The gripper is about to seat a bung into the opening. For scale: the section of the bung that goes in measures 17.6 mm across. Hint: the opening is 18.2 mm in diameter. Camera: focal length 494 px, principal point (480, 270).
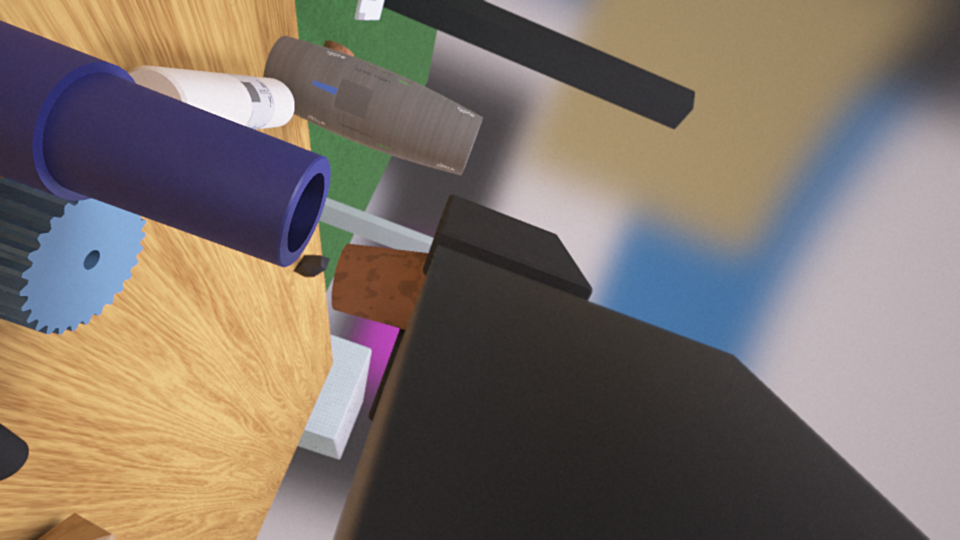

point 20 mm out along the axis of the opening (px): (395, 246)
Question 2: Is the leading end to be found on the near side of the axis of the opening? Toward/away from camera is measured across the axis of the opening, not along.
yes
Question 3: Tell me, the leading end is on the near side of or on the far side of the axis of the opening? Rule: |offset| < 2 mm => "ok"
near side
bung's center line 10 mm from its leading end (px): (390, 286)
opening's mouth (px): (306, 213)
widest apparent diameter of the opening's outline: 85 px
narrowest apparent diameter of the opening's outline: 23 px
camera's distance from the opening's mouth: 11.3 cm
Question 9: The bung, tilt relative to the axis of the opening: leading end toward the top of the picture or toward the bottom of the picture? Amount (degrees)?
down, 9°
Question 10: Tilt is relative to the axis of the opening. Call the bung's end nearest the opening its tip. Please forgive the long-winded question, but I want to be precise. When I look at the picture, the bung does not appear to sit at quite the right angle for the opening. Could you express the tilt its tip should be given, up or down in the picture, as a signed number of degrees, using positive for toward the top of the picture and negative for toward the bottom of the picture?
+9°
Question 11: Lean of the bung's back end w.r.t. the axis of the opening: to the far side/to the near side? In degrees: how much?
near side, 3°
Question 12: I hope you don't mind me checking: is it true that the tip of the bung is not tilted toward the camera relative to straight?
Yes
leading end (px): (342, 276)
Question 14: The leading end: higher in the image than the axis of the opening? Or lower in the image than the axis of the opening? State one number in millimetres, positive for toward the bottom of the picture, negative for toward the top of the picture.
+10
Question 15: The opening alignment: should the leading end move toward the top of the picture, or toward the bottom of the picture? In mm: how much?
up, 10 mm
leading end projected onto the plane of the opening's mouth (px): (283, 255)
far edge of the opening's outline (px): (316, 218)
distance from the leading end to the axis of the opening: 11 mm
